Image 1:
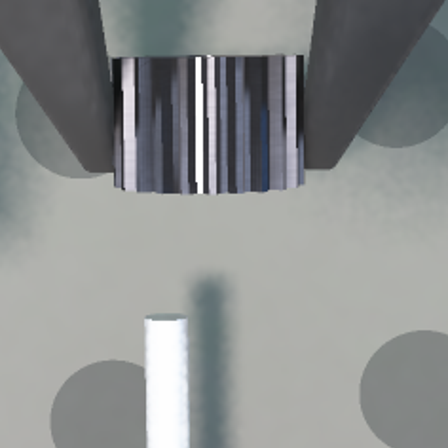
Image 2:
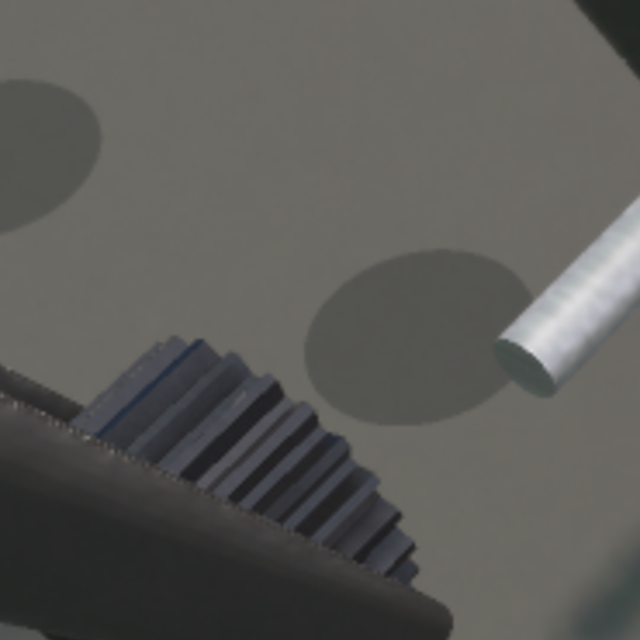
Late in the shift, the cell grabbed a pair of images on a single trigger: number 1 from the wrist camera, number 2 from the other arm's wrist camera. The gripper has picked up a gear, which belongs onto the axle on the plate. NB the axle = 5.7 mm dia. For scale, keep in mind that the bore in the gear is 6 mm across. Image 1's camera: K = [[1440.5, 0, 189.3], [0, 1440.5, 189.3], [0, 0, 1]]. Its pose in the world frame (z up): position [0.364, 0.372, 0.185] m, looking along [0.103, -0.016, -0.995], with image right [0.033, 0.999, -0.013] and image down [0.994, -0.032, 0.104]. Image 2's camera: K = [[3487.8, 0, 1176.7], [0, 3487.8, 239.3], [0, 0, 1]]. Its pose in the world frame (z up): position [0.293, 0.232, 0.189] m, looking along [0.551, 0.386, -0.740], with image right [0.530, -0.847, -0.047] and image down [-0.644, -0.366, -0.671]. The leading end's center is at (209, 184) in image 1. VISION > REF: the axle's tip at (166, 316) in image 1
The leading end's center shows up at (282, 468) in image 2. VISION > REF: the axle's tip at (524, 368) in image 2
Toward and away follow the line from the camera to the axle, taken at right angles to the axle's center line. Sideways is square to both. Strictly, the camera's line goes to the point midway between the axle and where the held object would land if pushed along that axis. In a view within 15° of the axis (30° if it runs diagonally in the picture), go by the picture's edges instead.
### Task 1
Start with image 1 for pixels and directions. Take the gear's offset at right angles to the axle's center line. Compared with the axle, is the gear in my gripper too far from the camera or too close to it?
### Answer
It's too close to the camera.
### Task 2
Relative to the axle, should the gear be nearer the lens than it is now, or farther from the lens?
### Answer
Farther
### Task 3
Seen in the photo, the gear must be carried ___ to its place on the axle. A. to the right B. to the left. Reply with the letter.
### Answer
B
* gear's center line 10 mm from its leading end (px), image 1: (208, 105)
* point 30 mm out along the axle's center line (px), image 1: (162, 87)
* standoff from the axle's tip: 18 mm
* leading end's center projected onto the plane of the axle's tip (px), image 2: (452, 302)
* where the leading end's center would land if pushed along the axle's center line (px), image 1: (211, 322)
